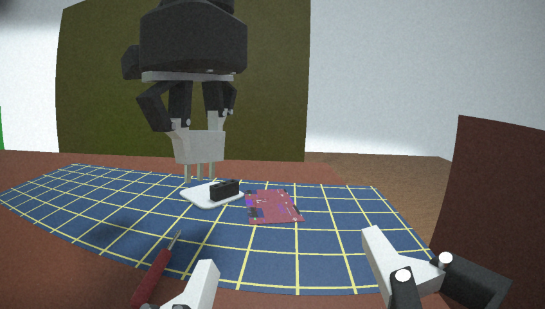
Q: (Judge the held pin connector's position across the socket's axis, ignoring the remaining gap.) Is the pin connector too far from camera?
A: No
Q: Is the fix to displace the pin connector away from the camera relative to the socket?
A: Yes
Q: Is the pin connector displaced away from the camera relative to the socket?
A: No
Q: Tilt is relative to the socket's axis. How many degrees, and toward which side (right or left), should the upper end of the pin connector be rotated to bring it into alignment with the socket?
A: 4° to the left
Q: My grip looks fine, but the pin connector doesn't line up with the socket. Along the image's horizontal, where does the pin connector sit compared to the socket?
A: To the left of it.
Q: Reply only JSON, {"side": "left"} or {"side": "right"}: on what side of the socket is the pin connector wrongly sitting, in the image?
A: {"side": "left"}
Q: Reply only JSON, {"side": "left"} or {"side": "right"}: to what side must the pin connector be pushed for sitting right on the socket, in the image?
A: {"side": "right"}
